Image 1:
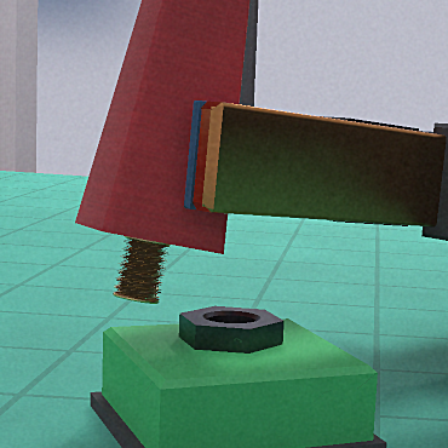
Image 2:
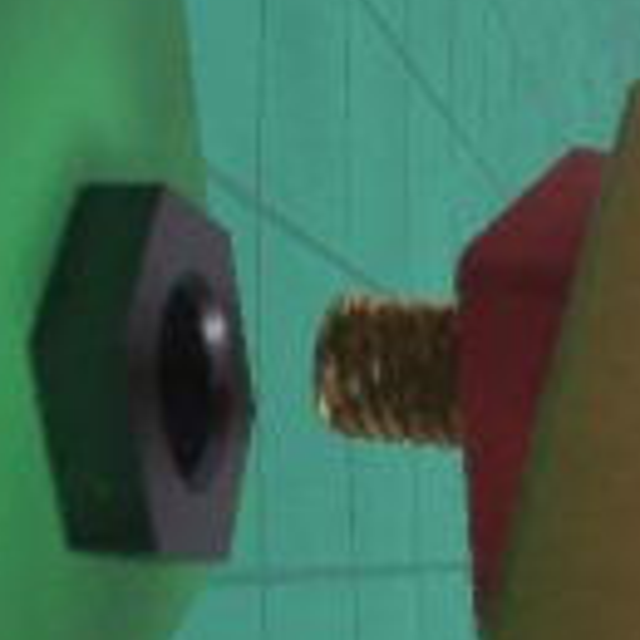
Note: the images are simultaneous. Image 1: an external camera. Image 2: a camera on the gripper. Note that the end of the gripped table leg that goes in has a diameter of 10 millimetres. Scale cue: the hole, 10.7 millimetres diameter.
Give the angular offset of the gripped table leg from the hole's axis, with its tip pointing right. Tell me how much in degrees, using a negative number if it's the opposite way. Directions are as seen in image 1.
-9
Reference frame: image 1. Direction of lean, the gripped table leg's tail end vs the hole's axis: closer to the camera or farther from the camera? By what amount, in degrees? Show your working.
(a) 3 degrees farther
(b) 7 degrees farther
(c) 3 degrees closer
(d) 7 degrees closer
If it were straight, the gripped table leg would be seen about 78° from end-on
It's seen about 85° from end-on
Its tail end leans 85 - 78 = 7° farther from the camera, so its tip points closer to the camera
Final answer: b
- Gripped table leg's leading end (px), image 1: (135, 299)
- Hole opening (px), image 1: (231, 316)
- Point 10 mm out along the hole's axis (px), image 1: (233, 270)
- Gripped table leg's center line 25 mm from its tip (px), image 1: (159, 182)
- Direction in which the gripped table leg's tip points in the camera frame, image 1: [-0.20, 0.98, 0.01]
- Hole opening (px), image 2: (196, 381)
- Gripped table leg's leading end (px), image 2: (340, 362)
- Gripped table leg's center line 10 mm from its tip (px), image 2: (483, 379)
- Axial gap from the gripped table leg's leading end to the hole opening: 3.2 mm
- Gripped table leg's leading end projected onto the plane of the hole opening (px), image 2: (293, 363)
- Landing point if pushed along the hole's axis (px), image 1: (135, 314)
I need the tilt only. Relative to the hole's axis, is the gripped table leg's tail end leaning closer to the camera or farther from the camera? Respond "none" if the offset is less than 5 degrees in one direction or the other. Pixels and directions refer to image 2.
Closer
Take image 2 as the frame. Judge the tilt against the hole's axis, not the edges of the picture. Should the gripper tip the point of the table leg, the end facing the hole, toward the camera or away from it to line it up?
Toward the camera
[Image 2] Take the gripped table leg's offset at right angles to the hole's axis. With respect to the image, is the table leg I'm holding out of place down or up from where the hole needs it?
up
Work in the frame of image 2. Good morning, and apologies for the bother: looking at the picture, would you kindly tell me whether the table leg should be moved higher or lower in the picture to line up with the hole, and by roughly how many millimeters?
Lower, by 1.0 mm
